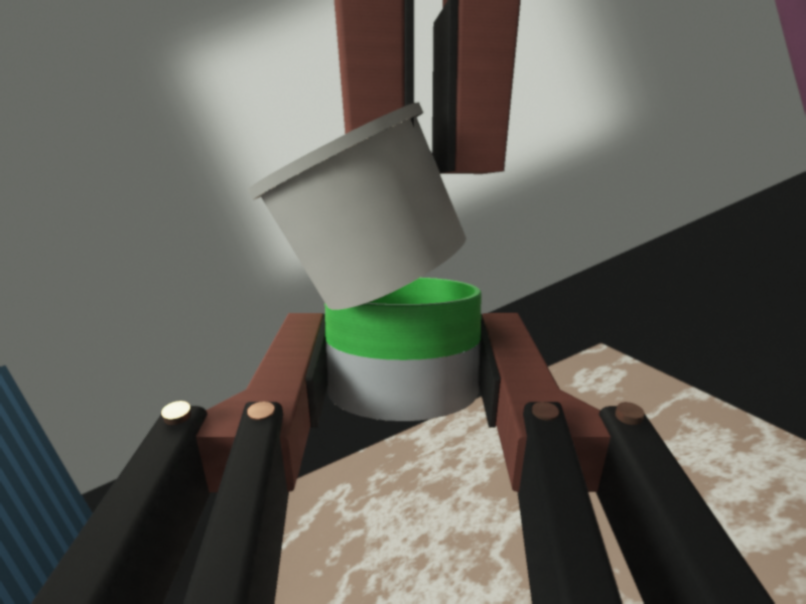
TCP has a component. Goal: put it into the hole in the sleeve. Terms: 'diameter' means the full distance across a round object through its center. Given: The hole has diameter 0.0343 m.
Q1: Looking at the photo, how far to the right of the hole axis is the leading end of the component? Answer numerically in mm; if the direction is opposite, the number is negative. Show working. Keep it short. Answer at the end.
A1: Leading end at [395, 269], hole at [403, 289]
Gap along the axis ≈ 7.1 mm
Pushed straight in, it lands at [395, 303]
Its miss has a component of 7.7 px left
Scale that way ≈ 4.49 px/mm
Offset = 7.7 / 4.49 = 1.7 mm
Answer: -1.7
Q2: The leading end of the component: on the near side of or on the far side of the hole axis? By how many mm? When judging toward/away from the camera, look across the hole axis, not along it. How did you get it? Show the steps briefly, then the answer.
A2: Leading end at [395, 269], hole at [403, 289]
Gap along the axis ≈ 7.1 mm
Pushed straight in, it lands at [395, 303]
Its miss has a component of 14.7 px to the near side
Scale that way ≈ 0.87 px/mm
Offset = 14.7 / 0.87 = 16.9 mm
Answer: 16.9 mm to the near side
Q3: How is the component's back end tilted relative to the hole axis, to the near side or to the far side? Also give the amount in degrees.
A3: 5° to the near side
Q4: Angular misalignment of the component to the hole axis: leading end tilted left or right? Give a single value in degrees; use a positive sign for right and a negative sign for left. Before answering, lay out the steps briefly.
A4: Leading end at [395, 269]
20 mm back along its center line: [349, 179]
If it were straight, that would be at [395, 168]
The difference has a component of 45.1 px left
At about 5.15 px/mm, that's 45.1 / 5.15 = 8.8 mm
Its back end leans asin(8.8 / 20) = 26° that way, so its leading end points right
Answer: 26
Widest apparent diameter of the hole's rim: 144 px
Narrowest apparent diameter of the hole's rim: 26 px
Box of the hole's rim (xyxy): [331, 277, 475, 303]
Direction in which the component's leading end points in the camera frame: [0.44, 0.86, 0.27]
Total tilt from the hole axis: 26°
